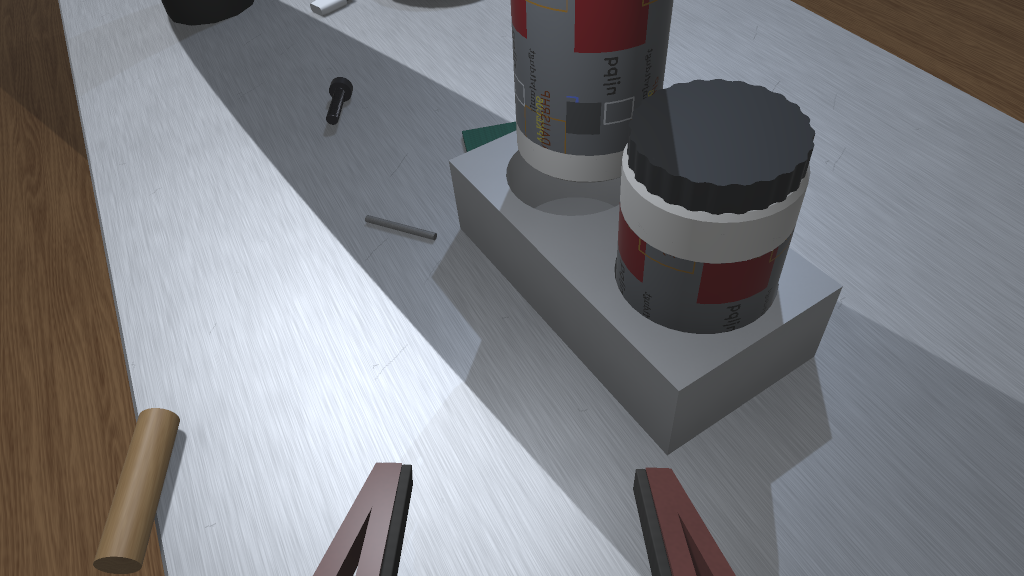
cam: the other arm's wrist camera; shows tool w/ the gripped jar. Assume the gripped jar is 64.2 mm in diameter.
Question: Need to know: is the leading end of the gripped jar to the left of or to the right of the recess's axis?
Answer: right
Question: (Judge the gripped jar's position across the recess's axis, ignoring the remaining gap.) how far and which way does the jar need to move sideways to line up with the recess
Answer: 5.7 mm left
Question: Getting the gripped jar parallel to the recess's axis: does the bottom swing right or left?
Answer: right
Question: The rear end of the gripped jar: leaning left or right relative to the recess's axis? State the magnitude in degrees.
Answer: right, 2°
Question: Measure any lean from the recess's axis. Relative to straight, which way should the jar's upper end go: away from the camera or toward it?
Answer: Its upper end should go toward the camera.
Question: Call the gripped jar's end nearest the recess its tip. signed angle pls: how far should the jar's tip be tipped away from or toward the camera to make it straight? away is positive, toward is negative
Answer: +2°
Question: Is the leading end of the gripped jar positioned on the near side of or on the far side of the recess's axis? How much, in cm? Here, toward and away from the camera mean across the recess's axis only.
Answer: far side, 0.09 cm
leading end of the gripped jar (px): (585, 143)
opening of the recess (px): (573, 170)
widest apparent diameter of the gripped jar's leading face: 129 px
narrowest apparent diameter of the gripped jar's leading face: 74 px
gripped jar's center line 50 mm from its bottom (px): (589, 42)
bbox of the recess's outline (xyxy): [506, 129, 642, 215]
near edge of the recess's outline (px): (573, 215)
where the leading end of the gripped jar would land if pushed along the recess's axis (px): (585, 168)
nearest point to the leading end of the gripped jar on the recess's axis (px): (573, 144)
